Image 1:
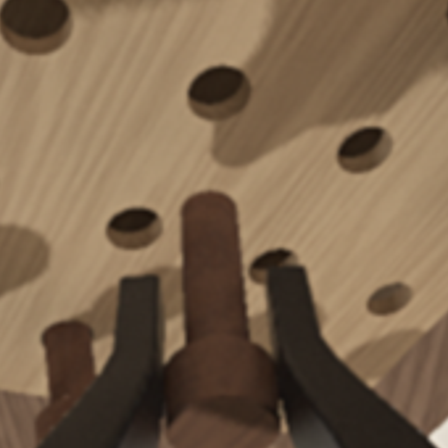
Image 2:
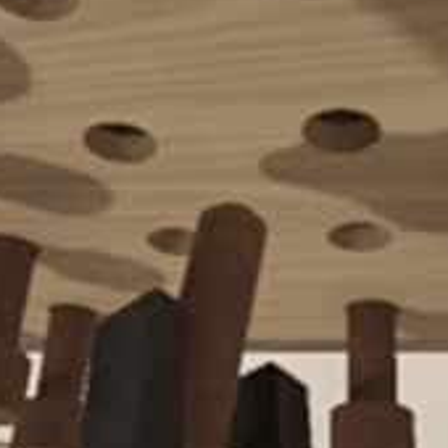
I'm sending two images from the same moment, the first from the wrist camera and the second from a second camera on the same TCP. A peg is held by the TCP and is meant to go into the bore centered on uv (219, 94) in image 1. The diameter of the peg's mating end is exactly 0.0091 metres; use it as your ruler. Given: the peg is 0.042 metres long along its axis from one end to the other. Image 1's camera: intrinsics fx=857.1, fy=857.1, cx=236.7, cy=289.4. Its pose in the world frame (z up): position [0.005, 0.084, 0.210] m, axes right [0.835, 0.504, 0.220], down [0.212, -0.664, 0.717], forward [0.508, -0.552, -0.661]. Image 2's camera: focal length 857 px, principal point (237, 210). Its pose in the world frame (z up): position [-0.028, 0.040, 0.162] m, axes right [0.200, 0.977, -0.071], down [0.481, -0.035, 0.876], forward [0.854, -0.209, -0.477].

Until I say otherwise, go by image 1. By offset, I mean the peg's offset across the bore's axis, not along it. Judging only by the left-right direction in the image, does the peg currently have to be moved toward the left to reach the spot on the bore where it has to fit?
No

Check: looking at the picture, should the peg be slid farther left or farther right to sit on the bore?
Farther right

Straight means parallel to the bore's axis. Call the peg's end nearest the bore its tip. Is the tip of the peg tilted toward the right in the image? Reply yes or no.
yes

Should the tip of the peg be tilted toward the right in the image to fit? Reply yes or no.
no

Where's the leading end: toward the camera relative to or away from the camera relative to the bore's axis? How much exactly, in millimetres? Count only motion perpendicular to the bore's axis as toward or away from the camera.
12.5 mm away

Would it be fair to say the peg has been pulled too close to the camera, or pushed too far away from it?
pushed
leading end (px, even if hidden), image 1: (208, 205)
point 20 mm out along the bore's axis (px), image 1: (248, 175)
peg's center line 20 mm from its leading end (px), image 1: (214, 300)
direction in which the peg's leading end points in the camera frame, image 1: [-0.07, -0.74, 0.67]
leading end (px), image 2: (235, 216)
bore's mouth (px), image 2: (341, 131)
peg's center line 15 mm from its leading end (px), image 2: (212, 318)
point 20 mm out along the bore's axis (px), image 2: (338, 274)
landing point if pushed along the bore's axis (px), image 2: (240, 152)
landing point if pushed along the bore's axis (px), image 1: (196, 167)
